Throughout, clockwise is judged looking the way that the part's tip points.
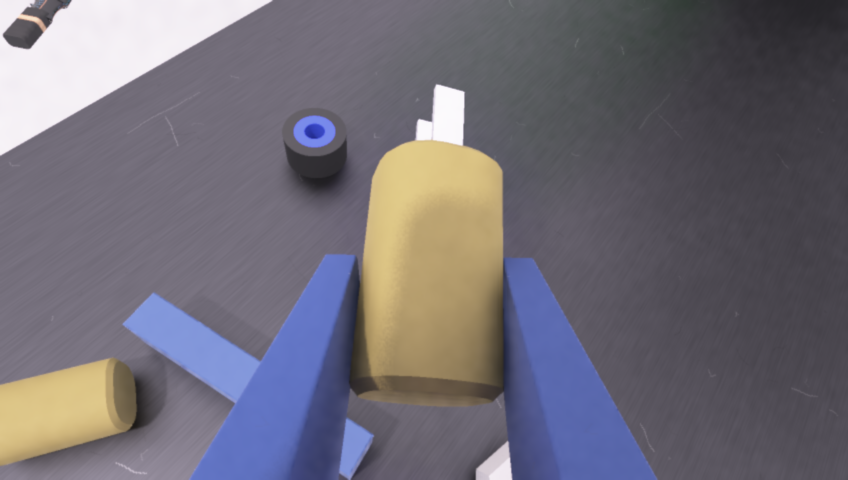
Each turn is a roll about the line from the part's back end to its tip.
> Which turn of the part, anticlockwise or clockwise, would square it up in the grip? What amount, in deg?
Anticlockwise, 18°

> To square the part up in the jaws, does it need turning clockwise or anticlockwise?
Anticlockwise
